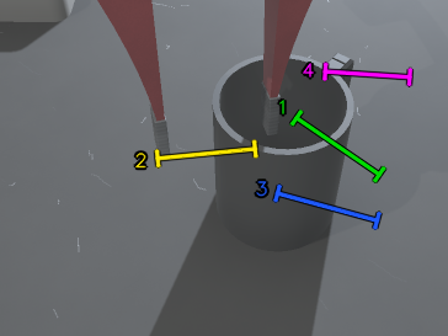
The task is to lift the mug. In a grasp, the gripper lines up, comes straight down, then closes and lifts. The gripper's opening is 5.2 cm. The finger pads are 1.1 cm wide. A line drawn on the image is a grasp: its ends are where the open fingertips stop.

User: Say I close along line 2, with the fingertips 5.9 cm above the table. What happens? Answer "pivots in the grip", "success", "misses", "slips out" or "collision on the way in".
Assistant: success
